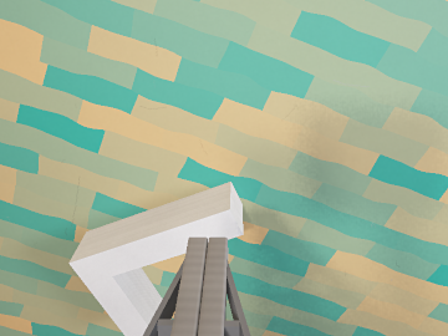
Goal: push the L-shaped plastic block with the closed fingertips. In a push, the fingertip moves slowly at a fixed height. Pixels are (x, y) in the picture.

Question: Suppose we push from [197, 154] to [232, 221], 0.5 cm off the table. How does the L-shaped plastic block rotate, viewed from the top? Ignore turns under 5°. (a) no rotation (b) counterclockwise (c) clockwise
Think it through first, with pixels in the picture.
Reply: In the picture, it goes mostly down.
The center of mass is at [147, 256]. Projected to the push's height, it's at [149, 247].
The push's line passes right of the center of mass.
Pushing down, right of the center of mass, turns it clockwise.
Answer: c
